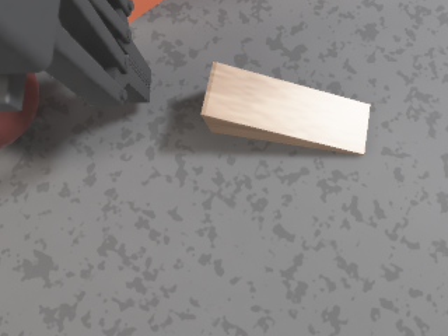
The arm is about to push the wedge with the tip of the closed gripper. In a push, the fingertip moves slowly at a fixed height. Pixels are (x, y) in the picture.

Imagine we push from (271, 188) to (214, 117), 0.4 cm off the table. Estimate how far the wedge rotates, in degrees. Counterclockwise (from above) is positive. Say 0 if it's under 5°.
-23
